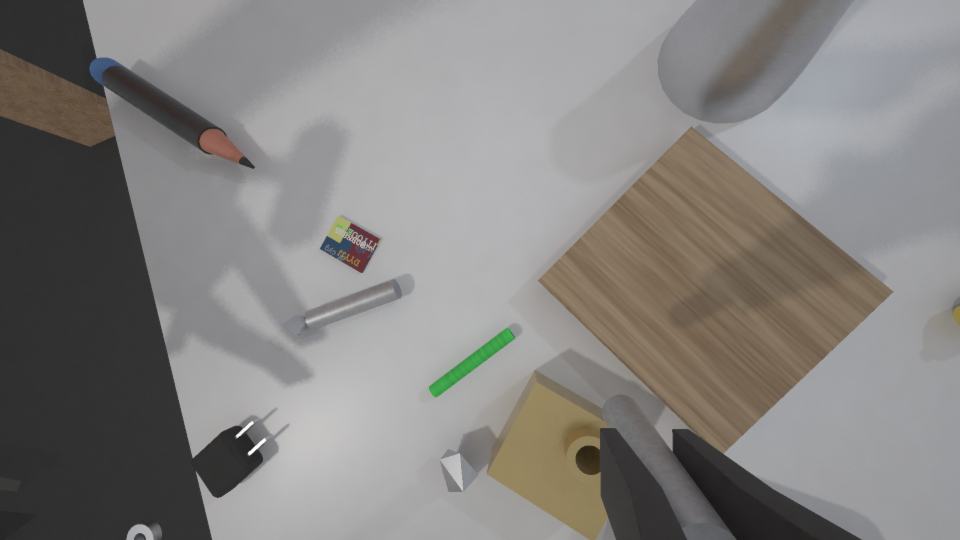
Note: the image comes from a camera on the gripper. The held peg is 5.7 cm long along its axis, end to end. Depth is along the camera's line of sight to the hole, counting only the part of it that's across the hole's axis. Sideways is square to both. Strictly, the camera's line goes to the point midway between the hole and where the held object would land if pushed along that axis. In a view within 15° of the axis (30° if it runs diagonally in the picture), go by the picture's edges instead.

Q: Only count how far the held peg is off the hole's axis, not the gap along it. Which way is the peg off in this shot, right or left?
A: It's off to the right.

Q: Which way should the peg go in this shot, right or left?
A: It should go left.

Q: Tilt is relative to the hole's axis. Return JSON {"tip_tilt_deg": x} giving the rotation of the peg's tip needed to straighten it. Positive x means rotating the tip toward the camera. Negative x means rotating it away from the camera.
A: {"tip_tilt_deg": -5}

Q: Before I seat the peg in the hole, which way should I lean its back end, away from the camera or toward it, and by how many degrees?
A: Toward the camera, by 5 degrees.

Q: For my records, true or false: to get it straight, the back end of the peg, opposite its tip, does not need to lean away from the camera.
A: True

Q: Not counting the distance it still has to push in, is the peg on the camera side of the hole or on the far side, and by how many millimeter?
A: On the camera side, 29 mm.

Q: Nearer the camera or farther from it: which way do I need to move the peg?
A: Farther from it.

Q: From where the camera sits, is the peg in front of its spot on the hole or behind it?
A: in front

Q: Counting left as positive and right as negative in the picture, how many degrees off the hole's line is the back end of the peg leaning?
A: 4°
